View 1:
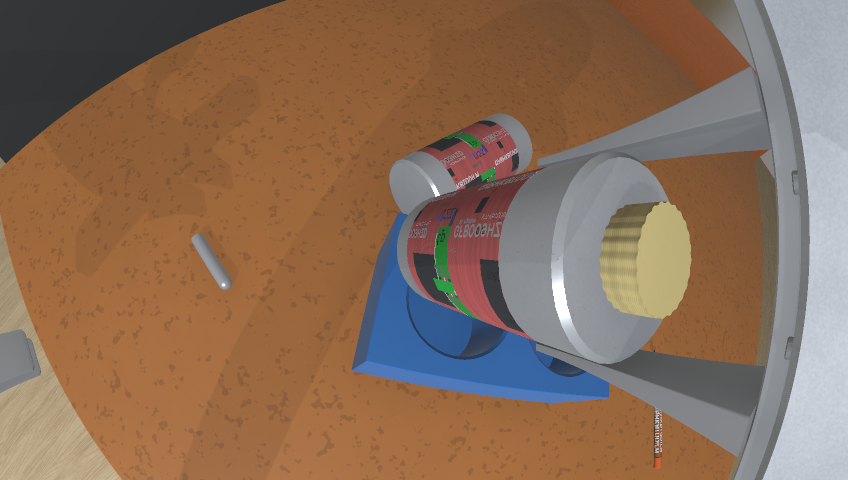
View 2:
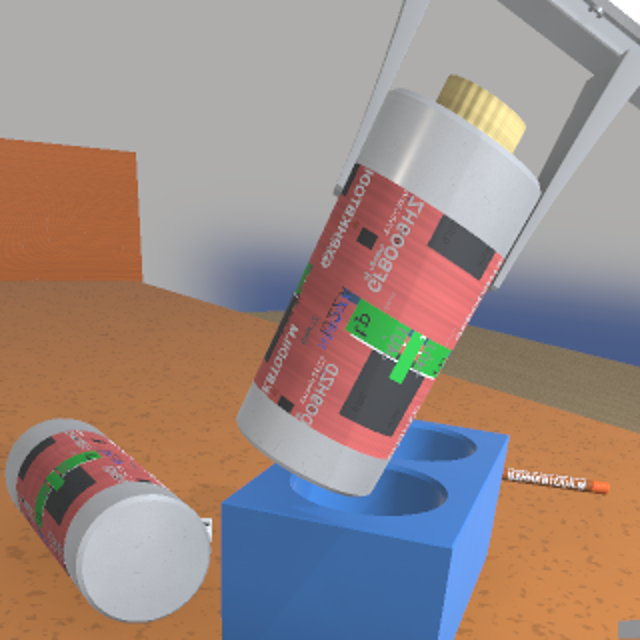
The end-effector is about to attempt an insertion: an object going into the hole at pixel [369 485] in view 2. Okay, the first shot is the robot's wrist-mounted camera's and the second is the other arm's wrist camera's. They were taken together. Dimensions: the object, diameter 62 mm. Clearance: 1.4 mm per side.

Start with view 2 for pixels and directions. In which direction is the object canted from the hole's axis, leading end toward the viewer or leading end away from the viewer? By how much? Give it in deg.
4 degrees toward

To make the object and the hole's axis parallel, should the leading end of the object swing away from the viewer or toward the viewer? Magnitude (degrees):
4 degrees away

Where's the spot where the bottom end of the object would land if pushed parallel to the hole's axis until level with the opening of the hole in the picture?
[302, 488]

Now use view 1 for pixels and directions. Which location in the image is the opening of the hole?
[462, 302]

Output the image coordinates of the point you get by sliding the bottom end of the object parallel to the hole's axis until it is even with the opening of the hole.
[439, 257]

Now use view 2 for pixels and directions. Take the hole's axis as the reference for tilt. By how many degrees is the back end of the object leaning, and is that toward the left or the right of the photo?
24°, toward the right.

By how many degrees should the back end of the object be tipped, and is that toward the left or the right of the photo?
24°, toward the left.

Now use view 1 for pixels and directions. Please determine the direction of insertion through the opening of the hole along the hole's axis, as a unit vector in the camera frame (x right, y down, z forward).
[-0.29, 0.41, 0.86]

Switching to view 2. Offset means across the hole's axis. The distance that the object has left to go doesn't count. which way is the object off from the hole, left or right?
left

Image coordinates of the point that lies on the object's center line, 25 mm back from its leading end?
[332, 402]

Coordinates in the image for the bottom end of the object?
[303, 458]

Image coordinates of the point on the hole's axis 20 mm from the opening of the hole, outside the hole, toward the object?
[373, 439]

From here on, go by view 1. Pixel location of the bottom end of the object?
[447, 249]

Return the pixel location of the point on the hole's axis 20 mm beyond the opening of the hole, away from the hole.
[476, 292]

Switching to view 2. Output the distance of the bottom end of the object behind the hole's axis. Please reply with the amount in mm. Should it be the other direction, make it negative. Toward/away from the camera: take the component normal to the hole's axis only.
-10.4

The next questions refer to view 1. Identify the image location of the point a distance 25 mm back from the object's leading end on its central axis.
[468, 250]

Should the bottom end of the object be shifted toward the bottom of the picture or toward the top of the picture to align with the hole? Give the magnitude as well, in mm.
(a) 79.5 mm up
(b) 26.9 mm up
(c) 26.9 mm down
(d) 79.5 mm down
c

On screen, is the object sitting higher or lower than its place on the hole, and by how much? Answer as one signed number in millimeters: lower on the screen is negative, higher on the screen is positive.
+26.9 mm

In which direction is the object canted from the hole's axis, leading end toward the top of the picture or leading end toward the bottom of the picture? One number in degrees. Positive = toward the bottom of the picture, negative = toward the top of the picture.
-23

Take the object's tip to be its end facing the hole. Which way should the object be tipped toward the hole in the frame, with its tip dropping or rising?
dropping
